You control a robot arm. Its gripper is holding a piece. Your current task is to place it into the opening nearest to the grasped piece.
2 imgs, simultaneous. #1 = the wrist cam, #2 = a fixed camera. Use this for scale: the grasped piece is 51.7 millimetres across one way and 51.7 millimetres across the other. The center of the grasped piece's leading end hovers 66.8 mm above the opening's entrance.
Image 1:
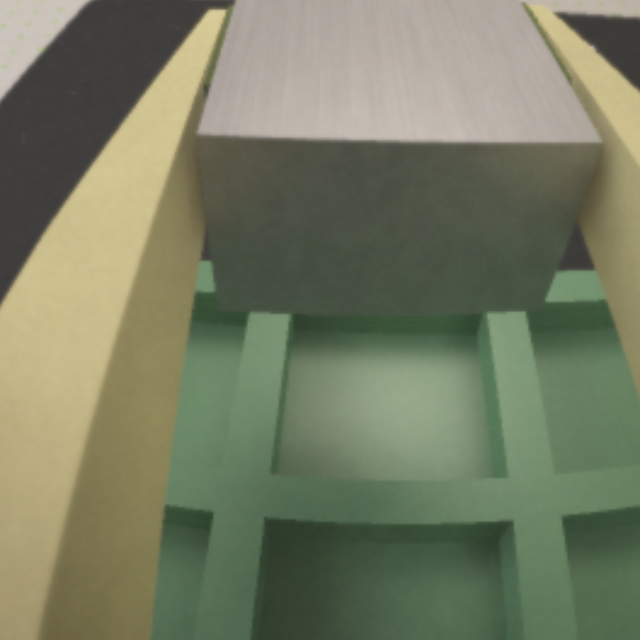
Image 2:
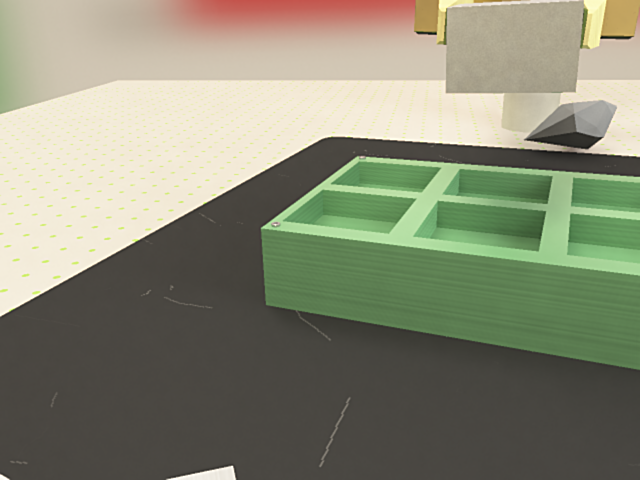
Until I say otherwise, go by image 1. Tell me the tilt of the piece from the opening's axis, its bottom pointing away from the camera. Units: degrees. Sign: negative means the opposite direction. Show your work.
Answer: If it were straight, the piece would be seen about 47° from end-on
It's seen about 48° from end-on
Its tail end leans 48 - 47 = 1° away from the camera, so its bottom points toward the camera
Answer: -1

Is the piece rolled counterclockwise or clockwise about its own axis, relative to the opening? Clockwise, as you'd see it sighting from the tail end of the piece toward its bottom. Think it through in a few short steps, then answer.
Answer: Across its bottom, its midline runs from (234, 201) to (508, 205)
Matched to the opening, that would run from (235, 195) to (510, 211)
So it's rolled about 4° counterclockwise
Answer: Counterclockwise

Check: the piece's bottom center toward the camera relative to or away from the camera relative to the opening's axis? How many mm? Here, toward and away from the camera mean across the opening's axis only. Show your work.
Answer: Image 1: bottom at (374, 205), opening at (390, 384)
Image 2: bottom at (511, 84), opening at (482, 223)
Let g be the gap along the axis, d the offset away from image 1's camera, and s the offset to the right in image 1
s ≈ -7.2 mm
In image 1 it looks 32.3 mm out along the axis: 0.53 g + 0.85 d + 0.03 s = 32.3
In image 2 it looks 63.3 mm out along the axis: 0.94 g - 0.34 d + 0.07 s = 63.3
Solving: g = 66.7 mm, d = -3.3 mm
Answer: 3.3 mm toward

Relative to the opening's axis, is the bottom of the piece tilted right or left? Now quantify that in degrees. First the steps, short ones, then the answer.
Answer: Bottom at (374, 205)
30 mm back along its center line: (388, 66)
If it were straight, that would be at (382, 66)
The difference has a component of 6.0 px right
At about 6.29 px/mm, that's 6.0 / 6.29 = 1.0 mm
Its tail end leans asin(1.0 / 30) = 2° that way, so its bottom points left
Answer: 2° left
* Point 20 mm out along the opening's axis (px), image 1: (396, 341)
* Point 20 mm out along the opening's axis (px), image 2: (485, 184)
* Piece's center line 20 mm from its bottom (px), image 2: (513, 37)
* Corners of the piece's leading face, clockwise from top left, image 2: (459, 77), (570, 75), (575, 92), (445, 93)
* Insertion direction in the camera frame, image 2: [0.02, 0.93, 0.37]
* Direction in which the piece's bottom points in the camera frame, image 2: [0.06, 0.93, 0.36]
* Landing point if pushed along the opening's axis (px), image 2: (498, 223)
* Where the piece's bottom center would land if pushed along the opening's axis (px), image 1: (361, 391)

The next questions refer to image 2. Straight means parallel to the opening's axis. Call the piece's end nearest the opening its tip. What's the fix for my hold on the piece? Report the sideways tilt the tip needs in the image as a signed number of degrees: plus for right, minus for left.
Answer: -2°

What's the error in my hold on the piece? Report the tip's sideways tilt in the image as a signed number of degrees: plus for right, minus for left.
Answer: 2°

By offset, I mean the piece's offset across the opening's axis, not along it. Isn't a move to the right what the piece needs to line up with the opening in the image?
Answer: No

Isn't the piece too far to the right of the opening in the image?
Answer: Yes

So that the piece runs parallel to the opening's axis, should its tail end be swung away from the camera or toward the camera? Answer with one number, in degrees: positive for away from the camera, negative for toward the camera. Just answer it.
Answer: 0
